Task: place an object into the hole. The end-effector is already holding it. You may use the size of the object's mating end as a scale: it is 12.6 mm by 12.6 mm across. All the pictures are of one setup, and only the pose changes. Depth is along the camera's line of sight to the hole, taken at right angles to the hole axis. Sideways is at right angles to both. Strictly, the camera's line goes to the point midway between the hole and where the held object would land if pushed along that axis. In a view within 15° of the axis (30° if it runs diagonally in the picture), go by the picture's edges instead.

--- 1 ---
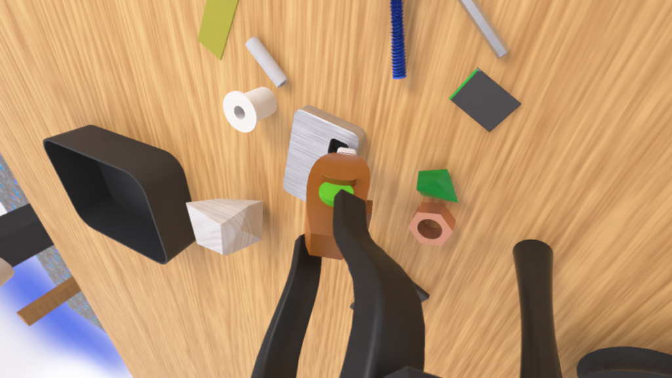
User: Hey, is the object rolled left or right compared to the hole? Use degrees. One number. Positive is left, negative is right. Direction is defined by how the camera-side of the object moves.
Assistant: 8
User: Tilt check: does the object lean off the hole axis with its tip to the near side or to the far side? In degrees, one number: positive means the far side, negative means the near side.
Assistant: 9
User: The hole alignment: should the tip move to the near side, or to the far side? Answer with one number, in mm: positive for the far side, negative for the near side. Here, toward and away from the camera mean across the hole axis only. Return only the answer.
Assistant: 3
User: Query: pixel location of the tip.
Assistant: [346, 156]
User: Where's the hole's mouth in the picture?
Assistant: [337, 149]

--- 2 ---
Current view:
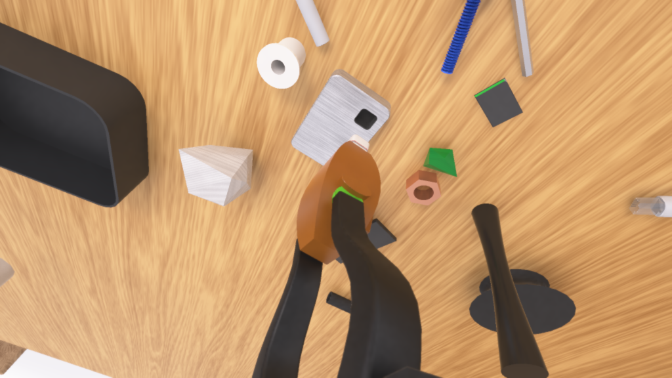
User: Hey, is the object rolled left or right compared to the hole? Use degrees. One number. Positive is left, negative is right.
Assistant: -1
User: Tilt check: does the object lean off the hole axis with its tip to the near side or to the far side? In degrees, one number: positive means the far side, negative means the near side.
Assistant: -7
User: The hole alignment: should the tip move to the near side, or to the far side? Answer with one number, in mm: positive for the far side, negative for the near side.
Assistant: 2
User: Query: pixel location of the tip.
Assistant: [357, 144]
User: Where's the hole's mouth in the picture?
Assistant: [365, 119]

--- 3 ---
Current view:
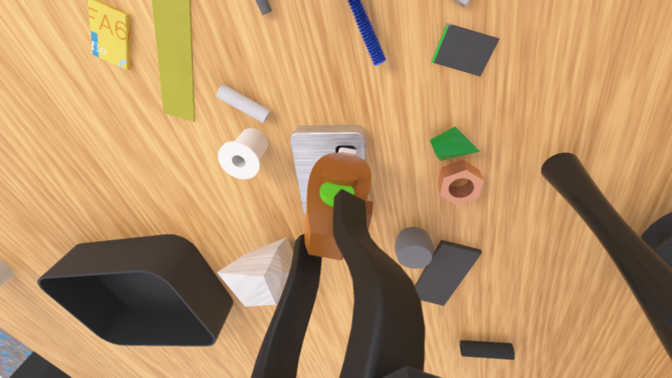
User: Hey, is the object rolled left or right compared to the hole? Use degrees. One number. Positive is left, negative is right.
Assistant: -11
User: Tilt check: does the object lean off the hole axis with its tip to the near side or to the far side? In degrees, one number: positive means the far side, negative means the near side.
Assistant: 0
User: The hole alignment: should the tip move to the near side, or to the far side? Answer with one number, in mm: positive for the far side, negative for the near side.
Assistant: 1
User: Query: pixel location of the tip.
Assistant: [347, 156]
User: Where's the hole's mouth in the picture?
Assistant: [345, 154]

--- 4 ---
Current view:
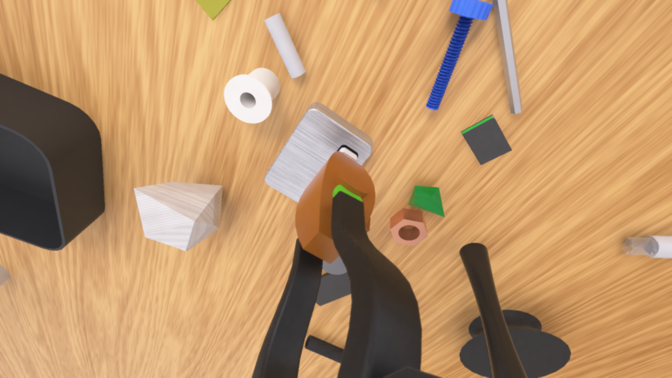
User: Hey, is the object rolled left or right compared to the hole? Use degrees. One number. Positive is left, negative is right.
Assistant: 0
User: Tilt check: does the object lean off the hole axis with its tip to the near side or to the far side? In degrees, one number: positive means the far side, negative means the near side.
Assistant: 0
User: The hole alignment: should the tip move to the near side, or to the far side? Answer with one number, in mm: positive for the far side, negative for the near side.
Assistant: 0
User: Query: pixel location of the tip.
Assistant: [345, 157]
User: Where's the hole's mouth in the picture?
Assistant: [345, 156]

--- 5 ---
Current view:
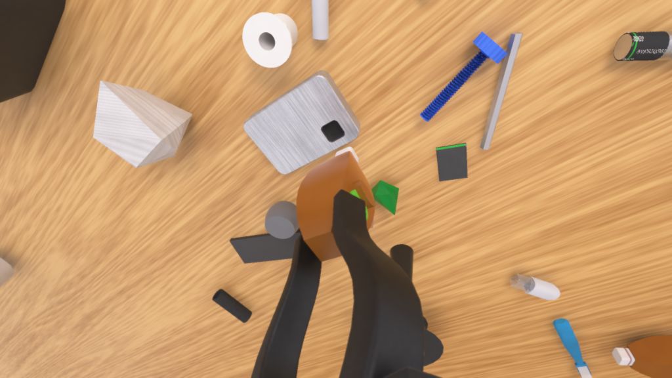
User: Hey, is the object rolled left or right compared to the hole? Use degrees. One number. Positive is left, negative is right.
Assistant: -3
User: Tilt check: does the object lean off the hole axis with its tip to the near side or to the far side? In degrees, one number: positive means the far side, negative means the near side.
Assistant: 0
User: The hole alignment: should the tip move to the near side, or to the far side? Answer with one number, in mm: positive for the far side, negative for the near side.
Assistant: -6
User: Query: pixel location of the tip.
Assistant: [347, 156]
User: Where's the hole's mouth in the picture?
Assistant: [332, 131]

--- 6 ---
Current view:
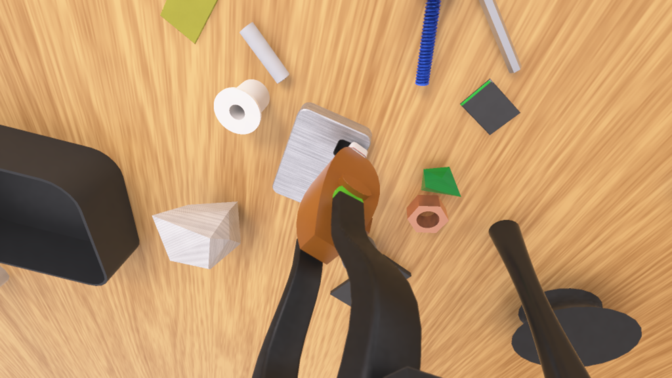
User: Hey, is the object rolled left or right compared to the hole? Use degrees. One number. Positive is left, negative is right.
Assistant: -11
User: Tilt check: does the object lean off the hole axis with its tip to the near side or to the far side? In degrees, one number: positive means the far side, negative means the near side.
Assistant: -5
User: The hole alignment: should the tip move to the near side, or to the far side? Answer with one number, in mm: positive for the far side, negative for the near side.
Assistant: 1
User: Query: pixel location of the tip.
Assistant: [356, 152]
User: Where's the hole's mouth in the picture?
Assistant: [345, 150]

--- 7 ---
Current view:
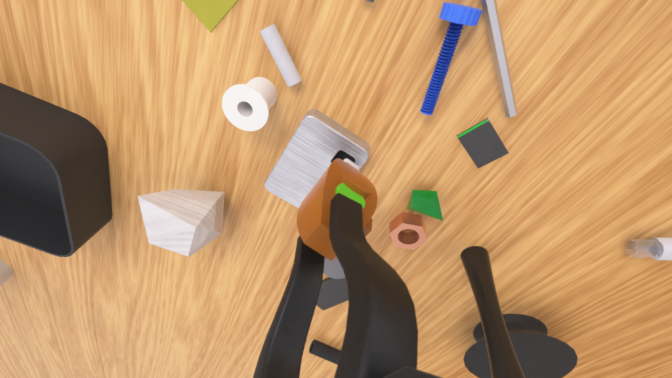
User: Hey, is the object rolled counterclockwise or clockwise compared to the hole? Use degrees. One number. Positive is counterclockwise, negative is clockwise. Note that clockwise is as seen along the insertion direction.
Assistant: -2
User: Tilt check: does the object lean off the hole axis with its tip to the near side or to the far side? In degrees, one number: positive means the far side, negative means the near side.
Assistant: 8
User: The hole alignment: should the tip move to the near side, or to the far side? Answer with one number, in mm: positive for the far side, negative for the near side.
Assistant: -3
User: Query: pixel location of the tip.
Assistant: [348, 168]
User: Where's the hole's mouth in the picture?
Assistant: [342, 161]

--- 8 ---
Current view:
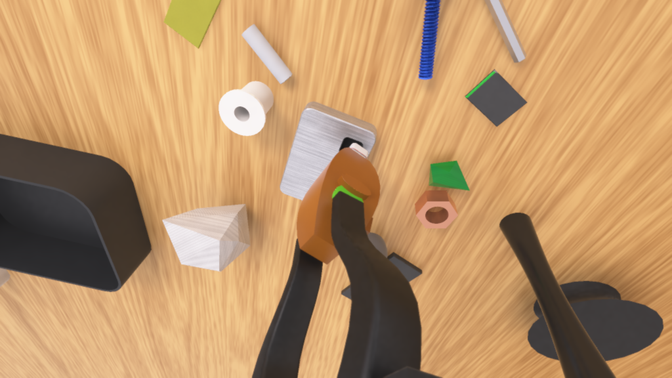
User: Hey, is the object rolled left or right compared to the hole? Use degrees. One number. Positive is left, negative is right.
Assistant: -13
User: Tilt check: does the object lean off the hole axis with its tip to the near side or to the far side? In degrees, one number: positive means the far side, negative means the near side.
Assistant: -5
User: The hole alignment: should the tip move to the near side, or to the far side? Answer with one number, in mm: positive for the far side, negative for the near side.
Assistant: -1
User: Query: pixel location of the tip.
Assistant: [356, 152]
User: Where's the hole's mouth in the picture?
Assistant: [350, 148]
